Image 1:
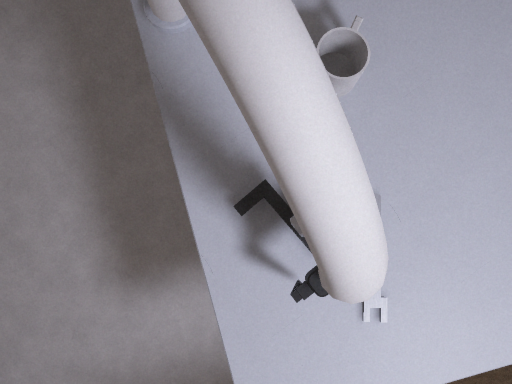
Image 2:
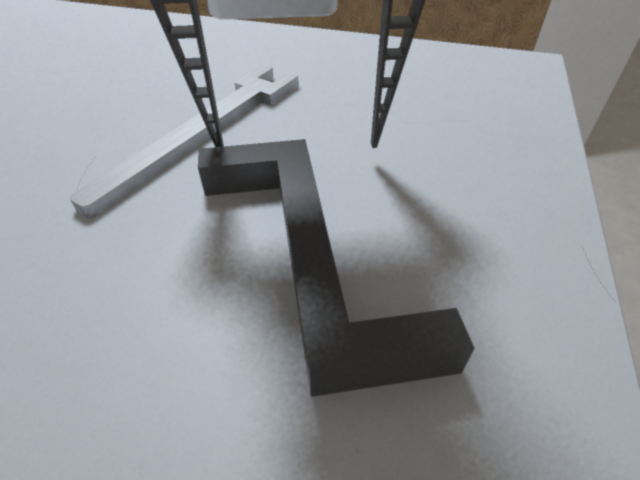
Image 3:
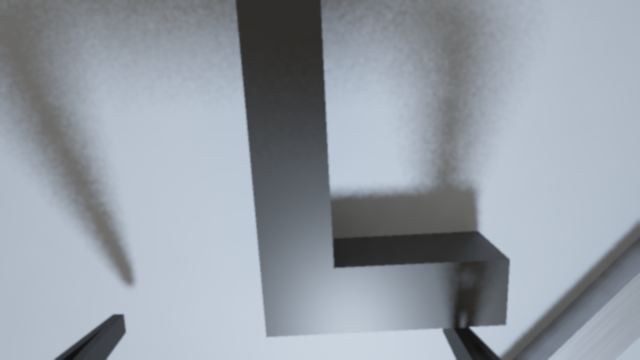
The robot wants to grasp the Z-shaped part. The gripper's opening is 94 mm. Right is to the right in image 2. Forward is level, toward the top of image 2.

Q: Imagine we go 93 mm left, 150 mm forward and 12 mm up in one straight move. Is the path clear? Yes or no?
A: Yes
